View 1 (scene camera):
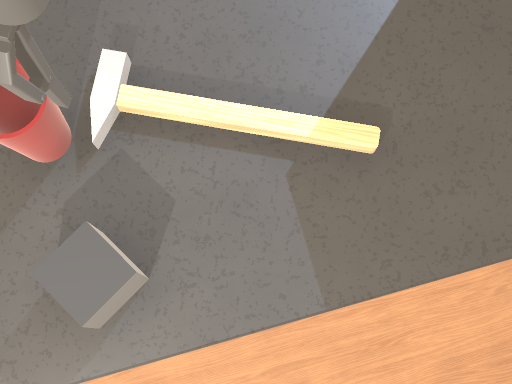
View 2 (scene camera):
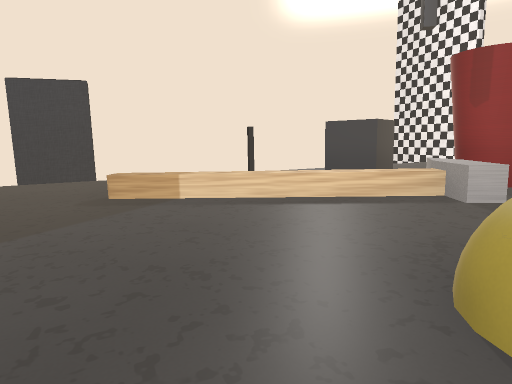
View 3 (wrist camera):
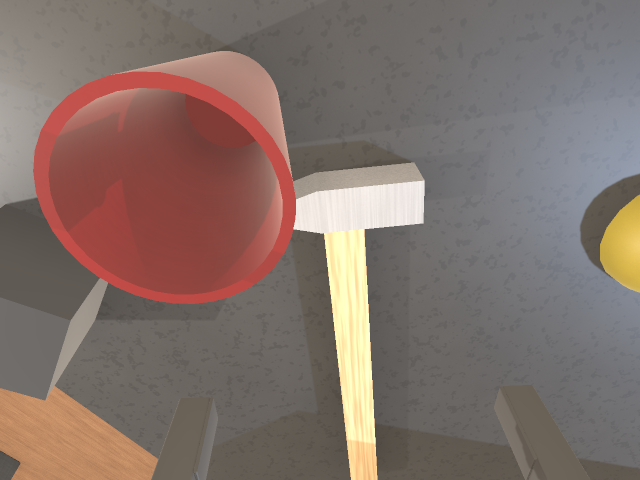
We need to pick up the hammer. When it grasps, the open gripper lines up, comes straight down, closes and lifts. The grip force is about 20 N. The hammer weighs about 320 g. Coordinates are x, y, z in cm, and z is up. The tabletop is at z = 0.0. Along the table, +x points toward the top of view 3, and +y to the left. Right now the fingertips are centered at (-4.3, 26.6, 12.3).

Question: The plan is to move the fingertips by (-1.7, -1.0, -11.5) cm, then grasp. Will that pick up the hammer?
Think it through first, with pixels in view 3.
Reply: Open fingertips: (277, 243) and (426, 238)
Their height above the table: 0.9 cm
Way in: clear.
The fingers overlap it by 0.8 cm from their tips.
Width at the pads: 2.0 cm
Once gripped, the pads press on it head-on.
Weight: about 320 g
Center of mass: (348, 232), 0.7 cm horizontally from the middle of where it's gripped
The pads can hold that.
Answer: Yes.

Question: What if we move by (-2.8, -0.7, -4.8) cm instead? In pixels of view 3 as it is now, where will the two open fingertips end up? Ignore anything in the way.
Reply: (262, 351) and (455, 344)

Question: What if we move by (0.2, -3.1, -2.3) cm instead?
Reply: (324, 341) and (566, 332)

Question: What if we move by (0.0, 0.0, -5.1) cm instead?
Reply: (239, 294) and (446, 287)

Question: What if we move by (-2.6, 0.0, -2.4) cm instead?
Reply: (237, 396) and (456, 388)

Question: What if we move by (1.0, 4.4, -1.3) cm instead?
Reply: (69, 349) and (339, 339)

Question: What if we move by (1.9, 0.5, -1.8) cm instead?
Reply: (202, 313) and (472, 303)

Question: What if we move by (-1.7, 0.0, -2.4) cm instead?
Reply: (234, 380) and (460, 372)
